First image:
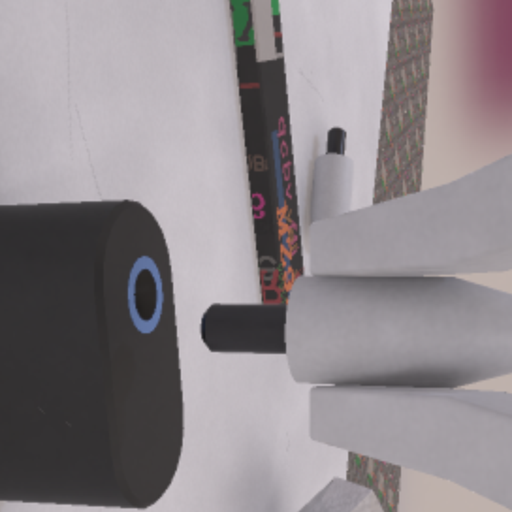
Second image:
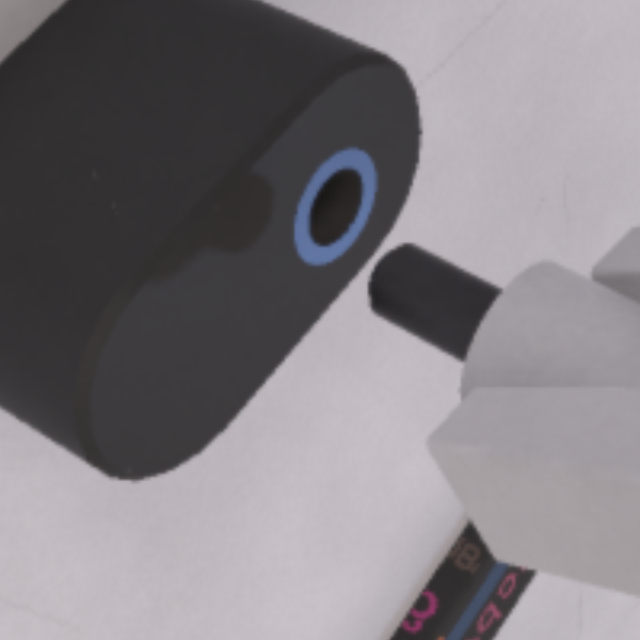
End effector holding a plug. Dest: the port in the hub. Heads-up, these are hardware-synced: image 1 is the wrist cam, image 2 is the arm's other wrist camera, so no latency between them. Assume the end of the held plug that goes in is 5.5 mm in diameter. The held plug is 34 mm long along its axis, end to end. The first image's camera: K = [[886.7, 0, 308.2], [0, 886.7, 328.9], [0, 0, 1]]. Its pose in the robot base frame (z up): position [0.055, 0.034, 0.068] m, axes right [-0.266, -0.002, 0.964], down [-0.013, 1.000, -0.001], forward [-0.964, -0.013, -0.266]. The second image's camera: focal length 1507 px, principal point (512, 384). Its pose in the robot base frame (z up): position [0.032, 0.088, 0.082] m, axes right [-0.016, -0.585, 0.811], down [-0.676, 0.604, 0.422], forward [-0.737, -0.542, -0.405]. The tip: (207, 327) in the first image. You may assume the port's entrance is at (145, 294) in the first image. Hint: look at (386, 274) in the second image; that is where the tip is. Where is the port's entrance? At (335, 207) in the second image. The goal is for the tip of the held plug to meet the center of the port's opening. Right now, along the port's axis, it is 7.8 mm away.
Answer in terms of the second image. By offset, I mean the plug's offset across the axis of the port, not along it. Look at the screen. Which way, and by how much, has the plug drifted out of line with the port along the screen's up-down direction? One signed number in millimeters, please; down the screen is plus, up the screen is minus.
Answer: +3 mm
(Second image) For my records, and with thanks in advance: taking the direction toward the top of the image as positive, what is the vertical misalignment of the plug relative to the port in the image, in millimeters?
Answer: -3 mm
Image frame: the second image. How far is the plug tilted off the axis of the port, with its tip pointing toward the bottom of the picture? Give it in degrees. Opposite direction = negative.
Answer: -1
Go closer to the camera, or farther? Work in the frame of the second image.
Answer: Farther.
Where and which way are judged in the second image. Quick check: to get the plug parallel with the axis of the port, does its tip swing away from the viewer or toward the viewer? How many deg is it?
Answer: Toward, 1 degree
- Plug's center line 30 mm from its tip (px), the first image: (476, 333)
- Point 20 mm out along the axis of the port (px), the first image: (312, 292)
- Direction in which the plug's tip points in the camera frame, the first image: [-0.96, -0.02, 0.26]
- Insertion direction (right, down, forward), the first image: [-0.96, 0.00, 0.27]
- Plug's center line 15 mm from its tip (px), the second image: (565, 370)
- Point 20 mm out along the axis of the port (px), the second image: (565, 320)
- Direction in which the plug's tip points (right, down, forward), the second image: [-0.80, -0.44, 0.41]
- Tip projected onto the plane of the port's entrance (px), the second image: (299, 231)
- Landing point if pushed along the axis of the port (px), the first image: (143, 327)
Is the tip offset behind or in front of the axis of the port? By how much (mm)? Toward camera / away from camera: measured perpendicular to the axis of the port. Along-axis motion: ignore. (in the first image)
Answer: In front, 1 mm
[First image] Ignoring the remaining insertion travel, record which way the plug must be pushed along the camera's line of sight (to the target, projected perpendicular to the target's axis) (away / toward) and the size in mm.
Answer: Away, 1 mm
